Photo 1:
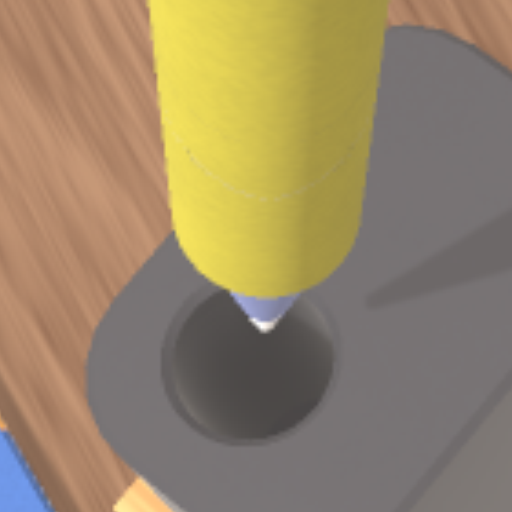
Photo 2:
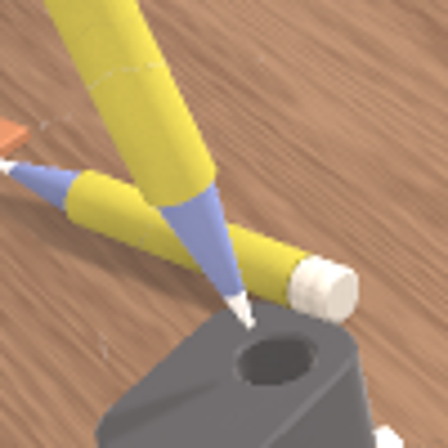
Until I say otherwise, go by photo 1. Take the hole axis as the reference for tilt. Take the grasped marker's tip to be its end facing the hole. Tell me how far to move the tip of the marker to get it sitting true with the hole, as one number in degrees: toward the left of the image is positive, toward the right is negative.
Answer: -11.2°
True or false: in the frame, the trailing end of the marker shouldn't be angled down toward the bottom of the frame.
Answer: True
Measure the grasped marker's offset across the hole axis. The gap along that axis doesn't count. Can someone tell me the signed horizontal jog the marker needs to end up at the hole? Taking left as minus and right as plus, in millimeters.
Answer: -2.7 mm
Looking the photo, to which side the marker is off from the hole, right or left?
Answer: Right
